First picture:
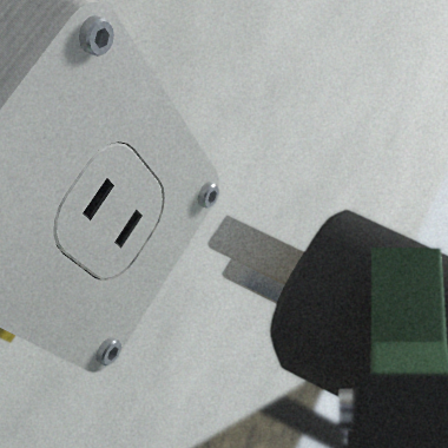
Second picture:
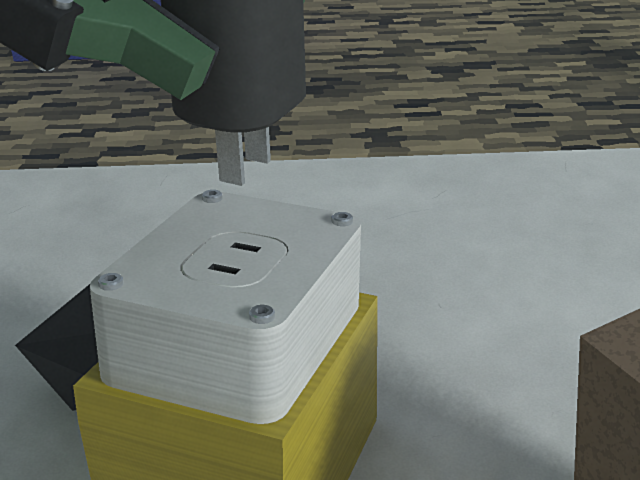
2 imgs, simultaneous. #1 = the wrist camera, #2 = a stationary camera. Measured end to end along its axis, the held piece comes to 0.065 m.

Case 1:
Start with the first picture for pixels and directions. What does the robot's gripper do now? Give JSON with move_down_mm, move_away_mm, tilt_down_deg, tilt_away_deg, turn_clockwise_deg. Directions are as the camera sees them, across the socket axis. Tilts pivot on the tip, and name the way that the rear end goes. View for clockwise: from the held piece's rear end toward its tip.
{"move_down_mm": 3.1, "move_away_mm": 1.0, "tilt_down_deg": -1, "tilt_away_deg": -5, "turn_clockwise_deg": -5}
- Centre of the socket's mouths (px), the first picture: [114, 214]
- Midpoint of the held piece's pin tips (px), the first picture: [223, 246]
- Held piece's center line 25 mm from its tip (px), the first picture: [347, 306]
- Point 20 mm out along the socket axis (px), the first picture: [201, 255]
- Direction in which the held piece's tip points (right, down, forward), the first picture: [-0.89, -0.42, 0.18]
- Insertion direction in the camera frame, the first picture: [-0.88, -0.39, 0.26]
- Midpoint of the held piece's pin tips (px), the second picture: [245, 172]
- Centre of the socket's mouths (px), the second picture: [235, 257]
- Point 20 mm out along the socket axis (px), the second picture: [232, 186]
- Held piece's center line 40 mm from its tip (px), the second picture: [234, 12]
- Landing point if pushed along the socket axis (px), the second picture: [248, 257]
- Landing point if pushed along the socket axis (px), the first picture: [118, 198]
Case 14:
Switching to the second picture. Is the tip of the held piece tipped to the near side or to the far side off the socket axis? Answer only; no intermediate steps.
Far side
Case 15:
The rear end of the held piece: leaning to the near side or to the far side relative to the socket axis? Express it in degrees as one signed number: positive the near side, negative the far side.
4
